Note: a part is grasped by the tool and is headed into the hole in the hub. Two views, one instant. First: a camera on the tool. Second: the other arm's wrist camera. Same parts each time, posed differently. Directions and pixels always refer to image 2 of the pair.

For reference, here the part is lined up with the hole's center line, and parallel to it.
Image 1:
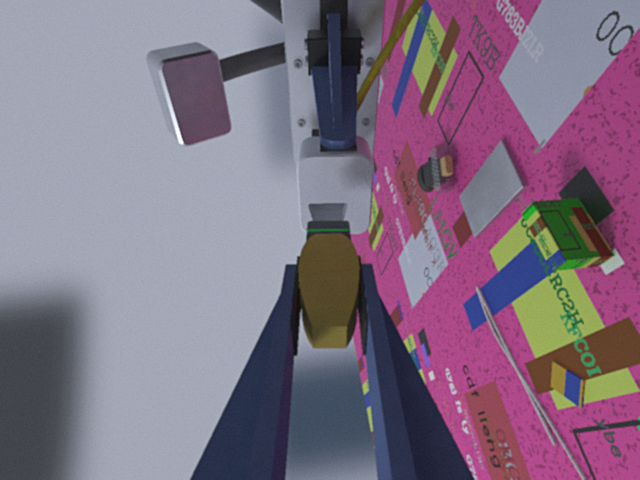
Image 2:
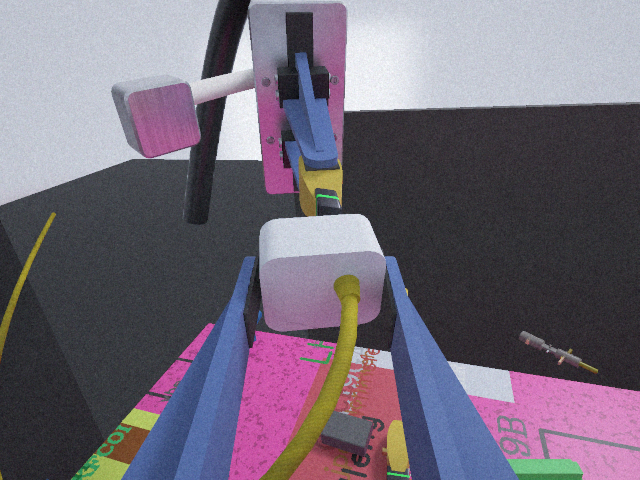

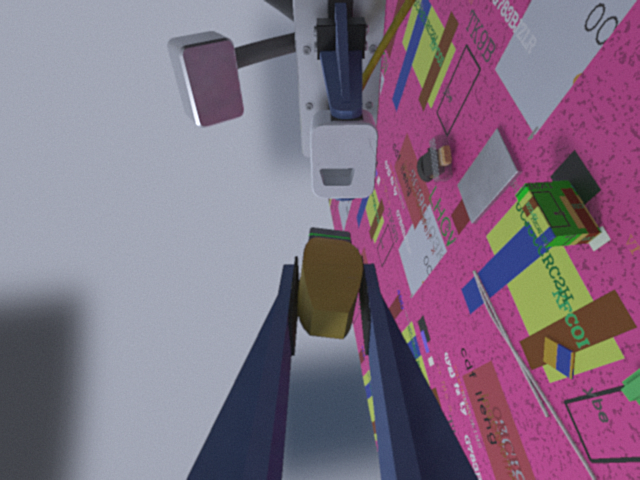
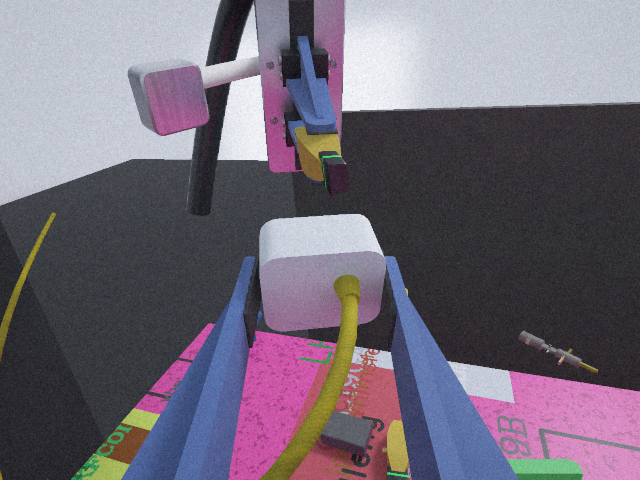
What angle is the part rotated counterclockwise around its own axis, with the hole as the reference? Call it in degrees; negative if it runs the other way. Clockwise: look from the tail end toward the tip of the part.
-8

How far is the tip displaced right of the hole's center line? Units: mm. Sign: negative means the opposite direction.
7.7

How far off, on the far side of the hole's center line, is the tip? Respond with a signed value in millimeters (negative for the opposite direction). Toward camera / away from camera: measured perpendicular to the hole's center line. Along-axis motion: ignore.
-1.8

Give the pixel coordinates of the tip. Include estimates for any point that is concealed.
(338, 179)

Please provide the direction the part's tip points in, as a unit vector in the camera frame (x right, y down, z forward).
[0.28, 0.57, -0.77]

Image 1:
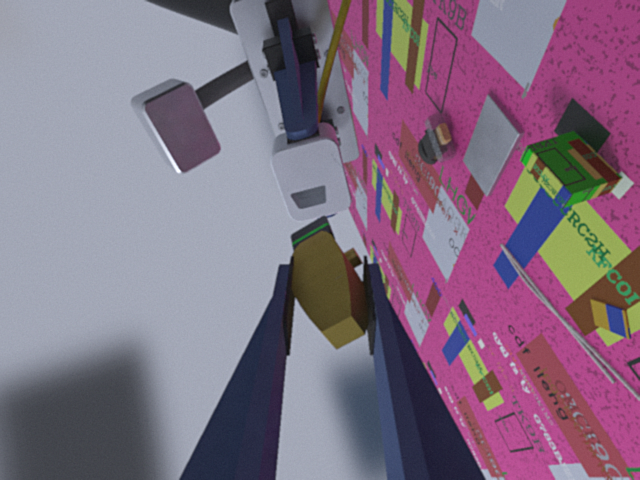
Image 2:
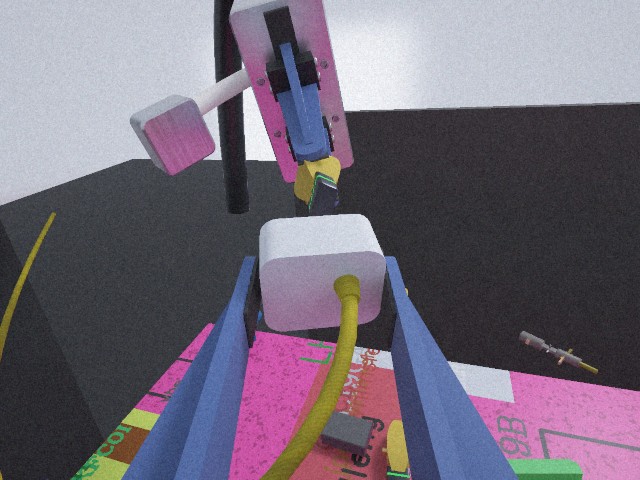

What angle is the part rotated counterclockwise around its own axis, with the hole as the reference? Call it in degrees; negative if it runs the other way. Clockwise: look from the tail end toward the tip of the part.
14

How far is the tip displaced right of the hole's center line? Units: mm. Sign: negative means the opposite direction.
0.1

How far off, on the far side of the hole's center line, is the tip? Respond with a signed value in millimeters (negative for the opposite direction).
0.0

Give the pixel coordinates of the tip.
(324, 202)

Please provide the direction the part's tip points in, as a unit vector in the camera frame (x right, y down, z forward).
[0.12, 0.48, -0.87]

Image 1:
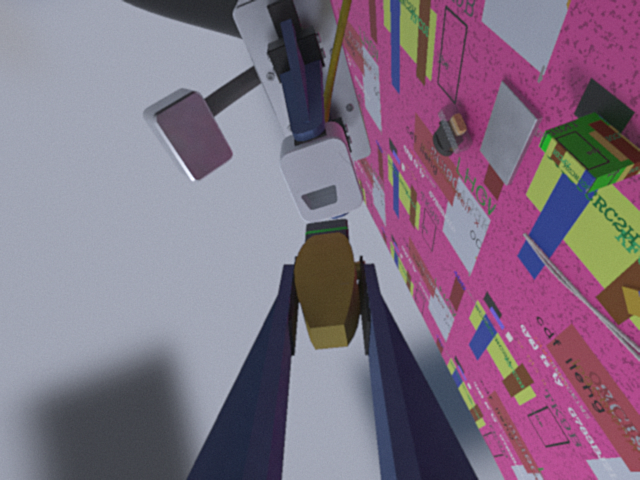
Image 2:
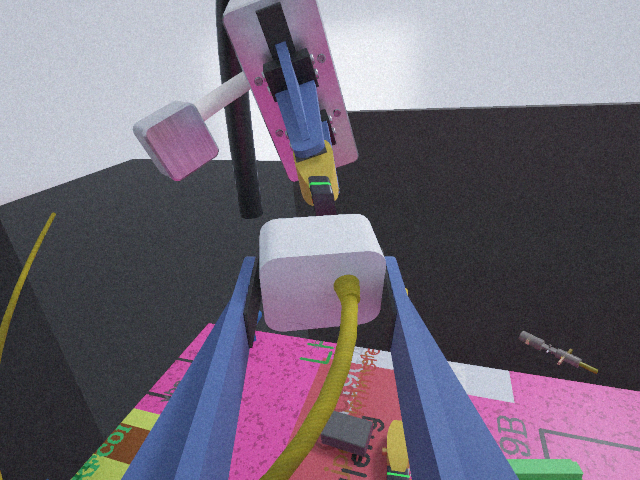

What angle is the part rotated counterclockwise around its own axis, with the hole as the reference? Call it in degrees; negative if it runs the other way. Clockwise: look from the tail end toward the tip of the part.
-10

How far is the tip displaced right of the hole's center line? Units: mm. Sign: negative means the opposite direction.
-0.4

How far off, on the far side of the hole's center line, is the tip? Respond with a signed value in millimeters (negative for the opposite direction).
1.6

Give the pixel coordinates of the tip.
(325, 207)

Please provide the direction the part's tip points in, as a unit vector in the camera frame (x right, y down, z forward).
[0.12, 0.62, -0.77]
